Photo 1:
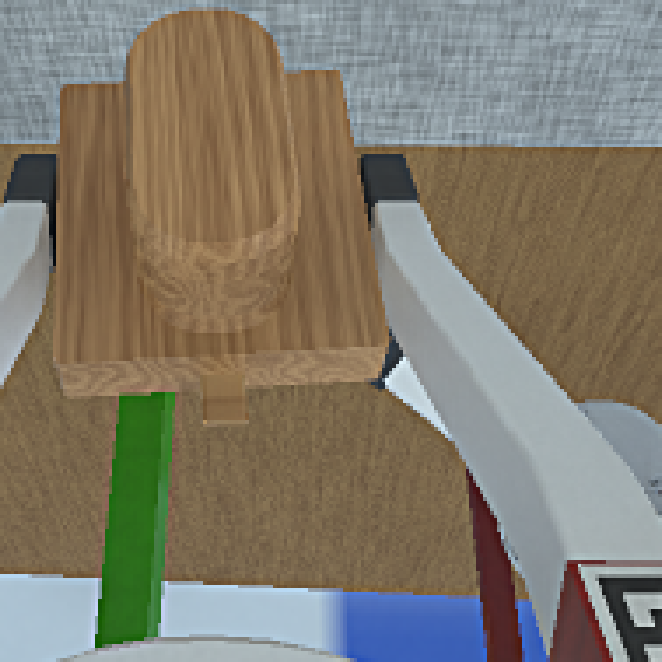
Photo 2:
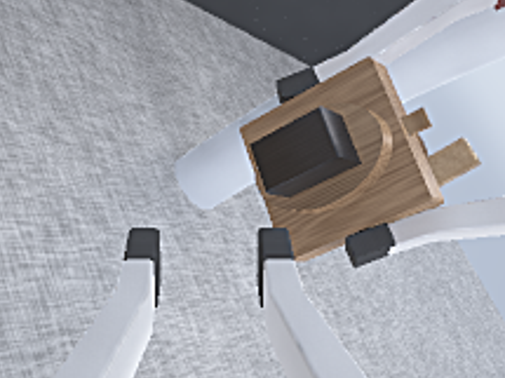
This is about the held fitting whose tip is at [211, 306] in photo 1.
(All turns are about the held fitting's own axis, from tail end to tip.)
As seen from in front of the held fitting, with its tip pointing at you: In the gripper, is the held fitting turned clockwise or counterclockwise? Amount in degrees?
4° clockwise

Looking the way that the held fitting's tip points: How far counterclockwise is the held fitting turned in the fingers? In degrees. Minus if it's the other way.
4

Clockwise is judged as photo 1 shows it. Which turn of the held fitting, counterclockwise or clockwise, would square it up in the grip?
Clockwise
